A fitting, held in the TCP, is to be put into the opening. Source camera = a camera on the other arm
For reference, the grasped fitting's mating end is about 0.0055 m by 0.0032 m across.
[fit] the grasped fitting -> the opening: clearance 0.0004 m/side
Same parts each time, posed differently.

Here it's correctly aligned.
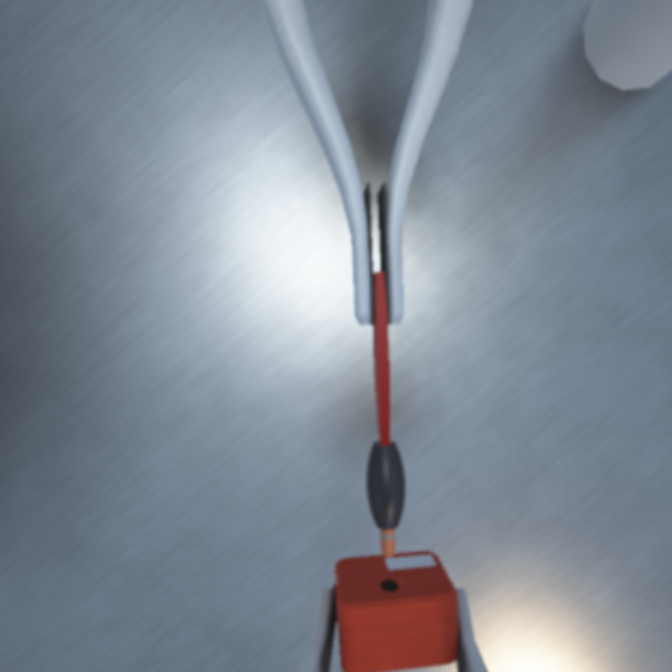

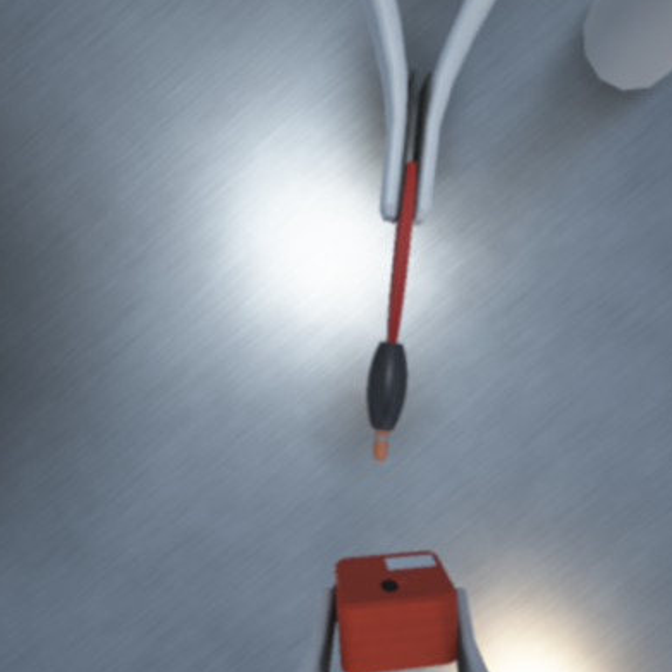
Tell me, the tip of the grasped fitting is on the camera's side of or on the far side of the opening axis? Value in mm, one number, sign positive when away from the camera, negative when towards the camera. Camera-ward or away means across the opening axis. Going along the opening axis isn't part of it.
1
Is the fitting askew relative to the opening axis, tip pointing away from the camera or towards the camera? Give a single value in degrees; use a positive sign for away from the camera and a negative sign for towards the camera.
-1
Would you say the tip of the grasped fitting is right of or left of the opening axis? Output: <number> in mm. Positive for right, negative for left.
-1
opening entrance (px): (389, 585)
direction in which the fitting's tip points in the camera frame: [-0.11, 0.98, 0.14]

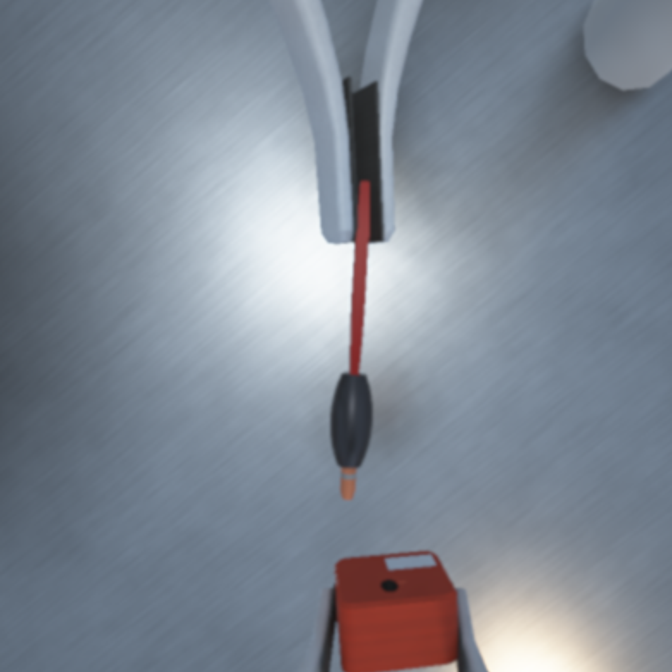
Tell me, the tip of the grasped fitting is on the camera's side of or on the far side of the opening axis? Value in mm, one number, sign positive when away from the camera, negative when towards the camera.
-7
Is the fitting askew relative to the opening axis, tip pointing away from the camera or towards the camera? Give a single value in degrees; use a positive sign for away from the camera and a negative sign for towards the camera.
-1
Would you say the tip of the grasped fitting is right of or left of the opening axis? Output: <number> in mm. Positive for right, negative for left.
-8
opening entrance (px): (389, 585)
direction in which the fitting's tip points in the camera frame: [-0.07, 0.99, 0.15]

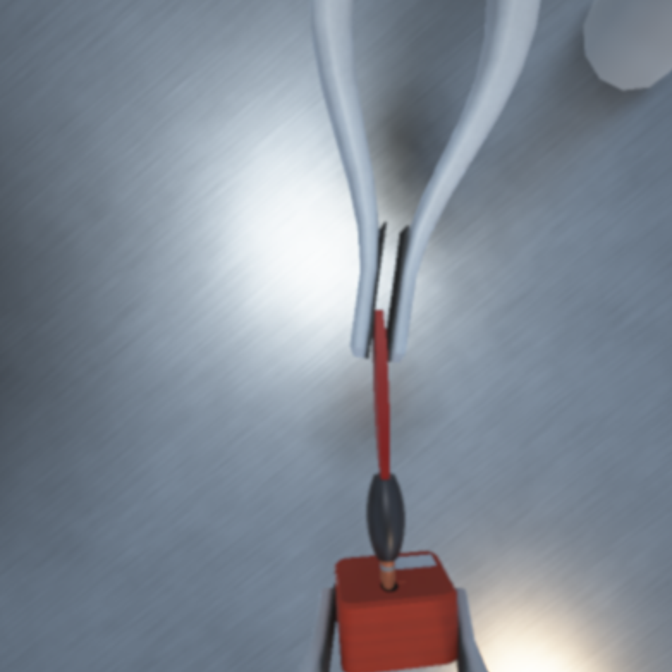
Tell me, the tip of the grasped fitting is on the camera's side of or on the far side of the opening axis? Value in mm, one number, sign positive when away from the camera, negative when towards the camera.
0
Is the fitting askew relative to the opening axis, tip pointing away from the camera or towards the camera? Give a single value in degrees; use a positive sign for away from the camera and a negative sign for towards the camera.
0
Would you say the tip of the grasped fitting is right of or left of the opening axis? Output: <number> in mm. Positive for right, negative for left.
0
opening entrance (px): (389, 585)
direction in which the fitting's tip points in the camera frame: [0.03, 0.99, 0.17]

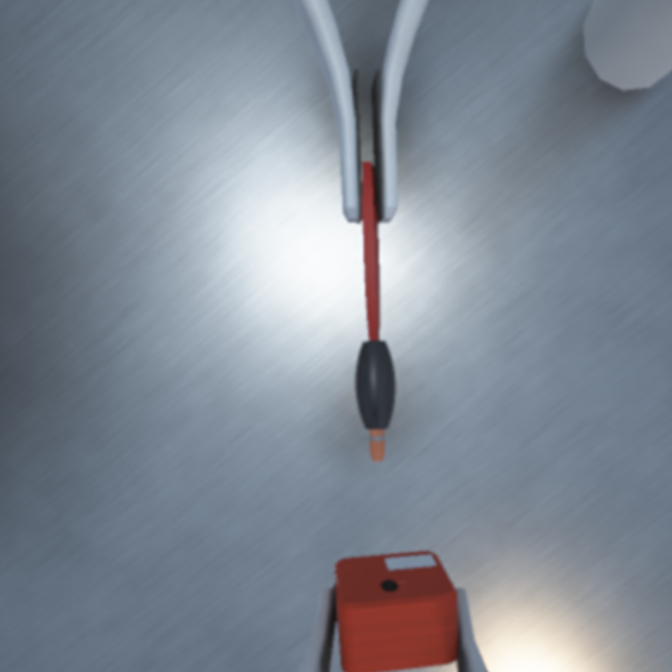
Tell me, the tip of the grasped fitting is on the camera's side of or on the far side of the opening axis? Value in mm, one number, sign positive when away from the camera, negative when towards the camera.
-1
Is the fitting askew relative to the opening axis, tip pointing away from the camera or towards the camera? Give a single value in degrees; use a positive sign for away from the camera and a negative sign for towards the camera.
-5
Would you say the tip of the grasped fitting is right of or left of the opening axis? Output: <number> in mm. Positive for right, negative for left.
-2
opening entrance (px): (389, 585)
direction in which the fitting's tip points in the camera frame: [0.03, 1.00, 0.09]

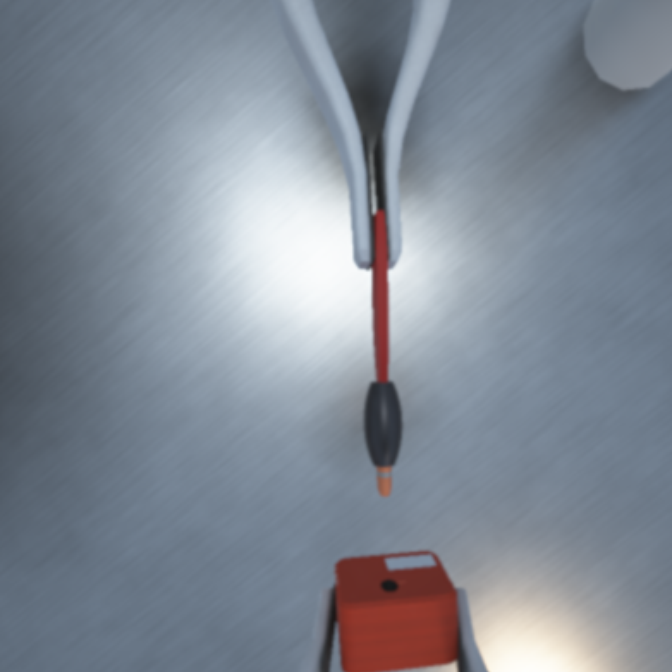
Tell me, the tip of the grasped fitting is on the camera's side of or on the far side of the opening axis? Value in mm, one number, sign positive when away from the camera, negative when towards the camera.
3
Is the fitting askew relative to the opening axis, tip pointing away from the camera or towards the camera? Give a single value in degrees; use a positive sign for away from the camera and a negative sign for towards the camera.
-3
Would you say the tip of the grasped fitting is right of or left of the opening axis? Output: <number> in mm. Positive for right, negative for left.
0
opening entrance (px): (389, 585)
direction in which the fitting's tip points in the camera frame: [0.02, 0.99, 0.11]

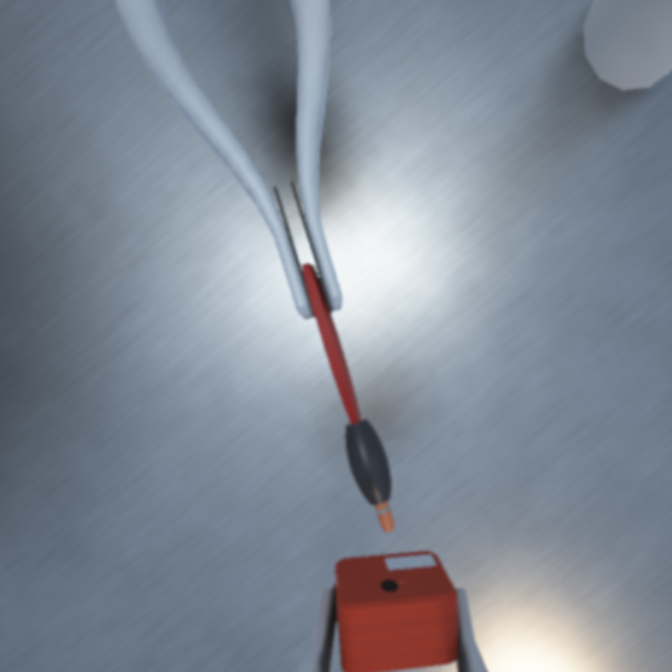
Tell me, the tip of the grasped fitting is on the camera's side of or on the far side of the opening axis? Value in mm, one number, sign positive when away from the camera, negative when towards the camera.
2
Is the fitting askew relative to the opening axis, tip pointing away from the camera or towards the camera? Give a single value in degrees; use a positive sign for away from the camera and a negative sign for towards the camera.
-5
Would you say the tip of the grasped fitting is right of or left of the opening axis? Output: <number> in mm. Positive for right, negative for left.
0
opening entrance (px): (389, 585)
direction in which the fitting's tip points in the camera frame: [0.29, 0.95, 0.08]

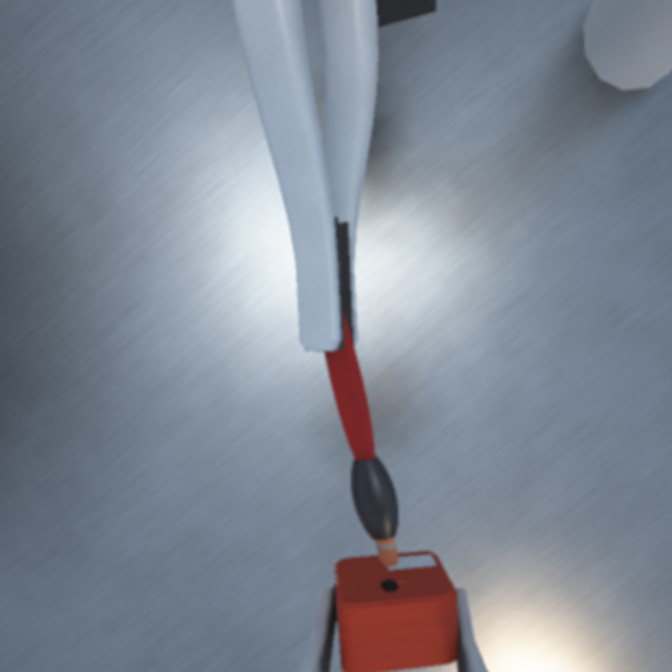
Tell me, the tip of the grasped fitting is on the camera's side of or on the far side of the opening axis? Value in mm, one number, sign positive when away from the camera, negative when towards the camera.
3
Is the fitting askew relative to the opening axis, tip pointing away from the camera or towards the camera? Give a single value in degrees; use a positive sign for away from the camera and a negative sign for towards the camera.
-3
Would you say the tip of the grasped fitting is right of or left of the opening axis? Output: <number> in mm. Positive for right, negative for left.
0
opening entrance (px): (389, 585)
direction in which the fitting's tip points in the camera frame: [0.22, 0.97, 0.12]
